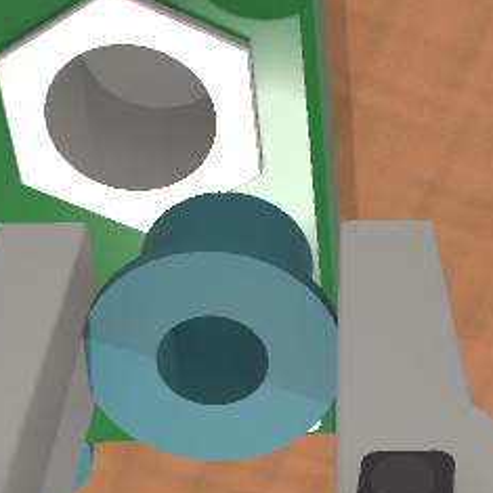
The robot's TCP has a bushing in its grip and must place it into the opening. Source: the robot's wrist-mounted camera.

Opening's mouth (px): (130, 120)
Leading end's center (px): (227, 265)
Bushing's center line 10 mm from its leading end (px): (218, 321)
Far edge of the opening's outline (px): (117, 188)
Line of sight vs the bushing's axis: 35°
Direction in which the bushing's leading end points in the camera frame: [-0.02, -0.45, 0.89]
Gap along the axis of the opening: 30.9 mm
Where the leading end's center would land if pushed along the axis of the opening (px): (248, 120)
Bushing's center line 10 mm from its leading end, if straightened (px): (218, 326)
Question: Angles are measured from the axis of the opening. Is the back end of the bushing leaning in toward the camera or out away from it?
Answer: toward
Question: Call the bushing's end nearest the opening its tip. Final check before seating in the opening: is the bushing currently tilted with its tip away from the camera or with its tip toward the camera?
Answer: It is tilted with its tip 4° away from the camera.
